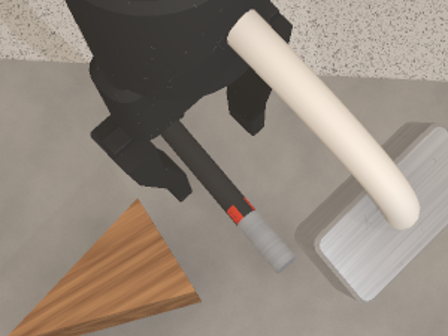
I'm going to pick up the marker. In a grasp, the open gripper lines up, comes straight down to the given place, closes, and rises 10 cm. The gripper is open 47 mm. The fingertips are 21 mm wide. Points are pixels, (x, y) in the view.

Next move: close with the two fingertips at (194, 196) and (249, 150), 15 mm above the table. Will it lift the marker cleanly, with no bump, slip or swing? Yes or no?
No
